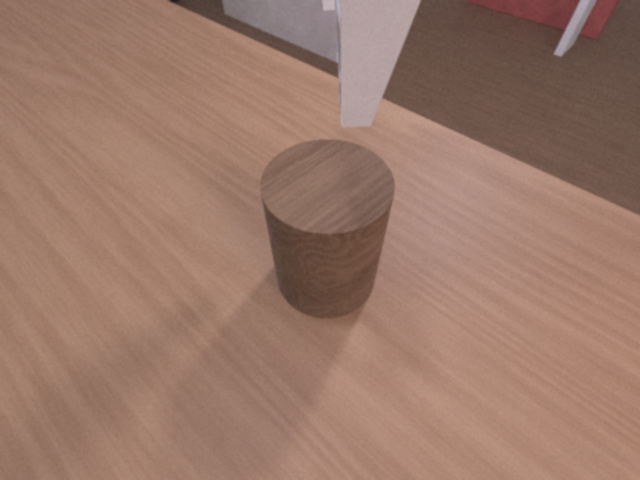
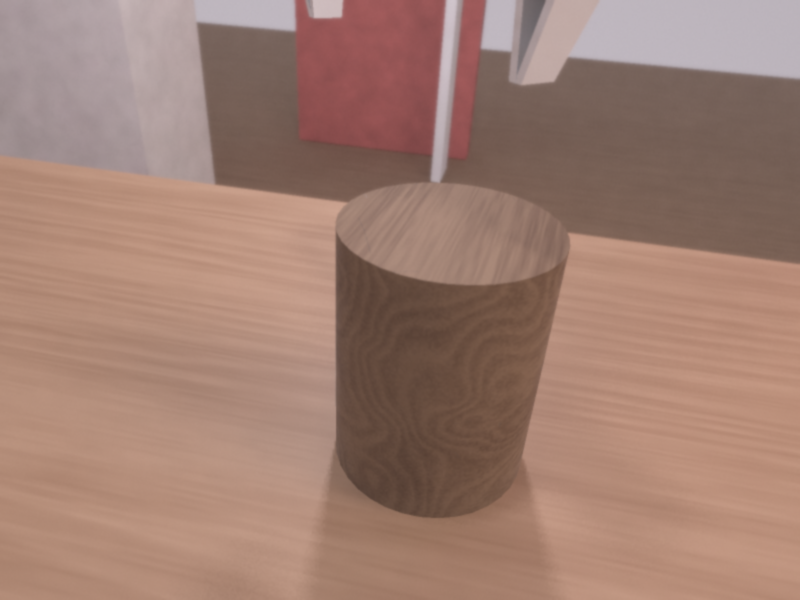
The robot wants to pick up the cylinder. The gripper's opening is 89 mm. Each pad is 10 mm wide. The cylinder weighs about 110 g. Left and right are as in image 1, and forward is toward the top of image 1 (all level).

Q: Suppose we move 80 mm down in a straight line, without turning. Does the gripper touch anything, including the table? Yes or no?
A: Yes
